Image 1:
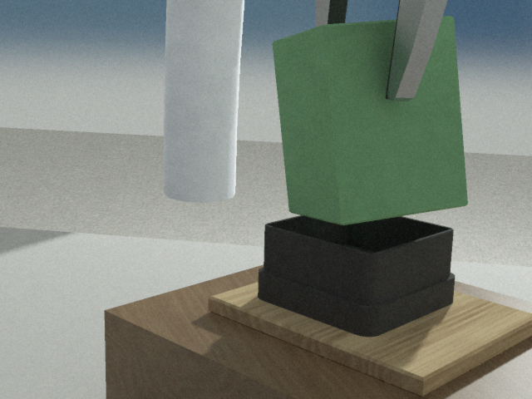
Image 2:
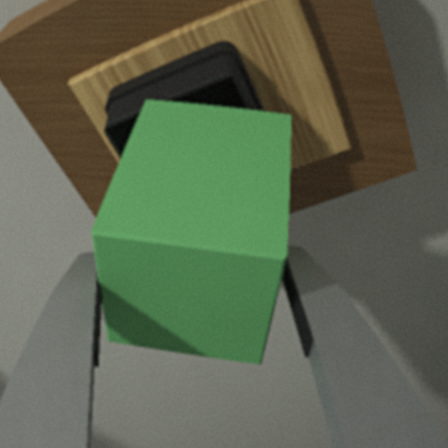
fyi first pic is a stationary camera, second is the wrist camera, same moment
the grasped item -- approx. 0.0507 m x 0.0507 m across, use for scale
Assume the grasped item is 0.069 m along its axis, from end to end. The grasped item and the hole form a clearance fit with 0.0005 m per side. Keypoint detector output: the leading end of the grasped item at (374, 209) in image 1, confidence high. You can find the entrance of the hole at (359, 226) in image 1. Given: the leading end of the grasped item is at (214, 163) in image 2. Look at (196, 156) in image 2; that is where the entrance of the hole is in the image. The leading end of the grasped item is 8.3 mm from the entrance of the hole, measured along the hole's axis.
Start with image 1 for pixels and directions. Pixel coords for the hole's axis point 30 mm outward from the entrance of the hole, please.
(363, 151)

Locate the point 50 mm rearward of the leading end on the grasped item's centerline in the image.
(362, 78)

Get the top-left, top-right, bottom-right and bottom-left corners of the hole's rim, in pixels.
(266, 224), (348, 204), (451, 228), (372, 253)

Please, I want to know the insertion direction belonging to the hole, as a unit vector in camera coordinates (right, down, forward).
[-0.03, 0.97, 0.23]

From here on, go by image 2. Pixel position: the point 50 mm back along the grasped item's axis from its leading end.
(194, 260)

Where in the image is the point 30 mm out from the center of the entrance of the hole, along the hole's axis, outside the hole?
(197, 202)

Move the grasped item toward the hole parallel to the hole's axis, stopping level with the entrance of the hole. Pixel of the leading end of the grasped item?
(214, 151)

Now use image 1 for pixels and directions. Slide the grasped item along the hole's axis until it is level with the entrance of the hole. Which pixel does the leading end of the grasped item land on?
(373, 230)

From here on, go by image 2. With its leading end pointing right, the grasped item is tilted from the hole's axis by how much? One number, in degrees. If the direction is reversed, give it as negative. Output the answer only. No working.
9.1

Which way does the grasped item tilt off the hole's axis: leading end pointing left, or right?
right

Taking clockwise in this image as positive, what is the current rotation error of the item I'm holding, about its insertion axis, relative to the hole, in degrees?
+26.1°

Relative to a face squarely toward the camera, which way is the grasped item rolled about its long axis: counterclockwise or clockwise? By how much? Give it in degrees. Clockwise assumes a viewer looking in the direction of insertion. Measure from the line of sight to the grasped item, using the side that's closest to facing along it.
counterclockwise, 6.3°

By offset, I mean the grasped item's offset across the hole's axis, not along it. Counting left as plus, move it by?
7.0 mm

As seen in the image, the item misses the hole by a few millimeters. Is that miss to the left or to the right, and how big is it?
To the right, 7.0 mm

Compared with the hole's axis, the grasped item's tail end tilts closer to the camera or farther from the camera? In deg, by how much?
farther, 4.0°

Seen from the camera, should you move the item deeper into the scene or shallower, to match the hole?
Deeper

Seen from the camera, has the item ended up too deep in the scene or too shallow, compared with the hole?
Too shallow
